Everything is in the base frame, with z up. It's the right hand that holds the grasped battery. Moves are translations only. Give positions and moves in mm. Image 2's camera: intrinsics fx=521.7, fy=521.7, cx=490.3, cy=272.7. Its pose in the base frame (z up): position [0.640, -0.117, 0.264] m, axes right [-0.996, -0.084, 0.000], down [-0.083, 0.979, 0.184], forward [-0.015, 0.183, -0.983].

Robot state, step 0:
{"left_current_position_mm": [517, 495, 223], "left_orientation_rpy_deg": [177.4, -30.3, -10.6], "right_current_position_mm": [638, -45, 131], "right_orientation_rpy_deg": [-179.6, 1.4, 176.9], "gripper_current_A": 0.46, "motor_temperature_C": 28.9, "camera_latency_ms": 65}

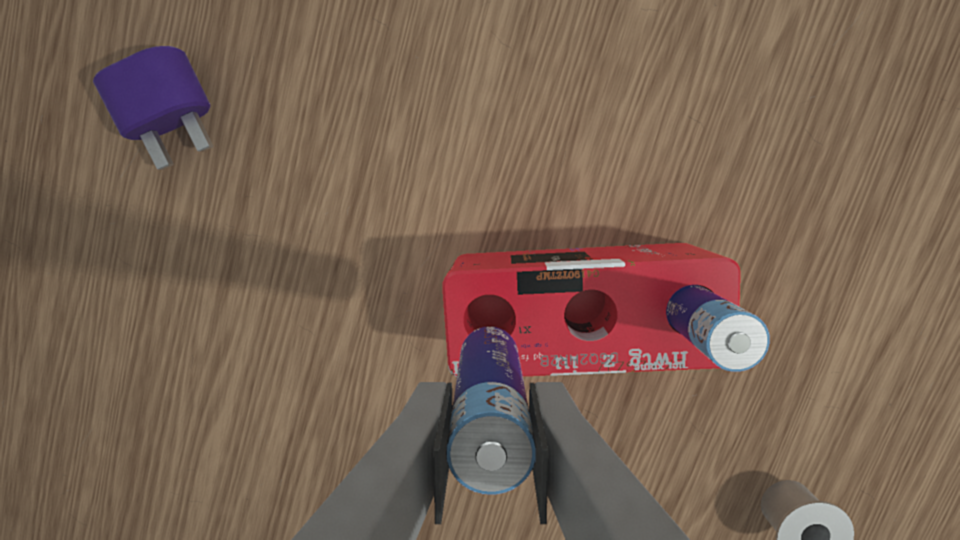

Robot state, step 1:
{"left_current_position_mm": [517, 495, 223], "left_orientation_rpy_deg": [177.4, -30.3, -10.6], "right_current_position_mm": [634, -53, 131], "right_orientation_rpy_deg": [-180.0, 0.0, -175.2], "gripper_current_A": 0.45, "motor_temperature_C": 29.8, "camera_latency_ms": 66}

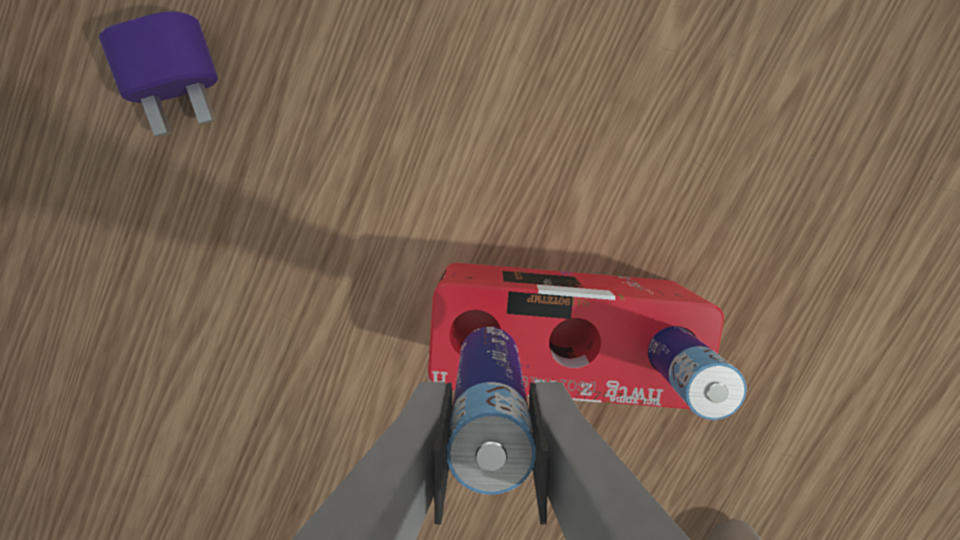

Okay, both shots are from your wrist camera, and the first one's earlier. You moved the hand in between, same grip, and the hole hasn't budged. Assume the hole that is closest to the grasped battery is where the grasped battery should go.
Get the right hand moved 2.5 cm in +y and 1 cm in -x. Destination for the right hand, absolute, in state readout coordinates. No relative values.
[624, -28, 131]
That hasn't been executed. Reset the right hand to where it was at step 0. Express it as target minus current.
[4, 8, 0]
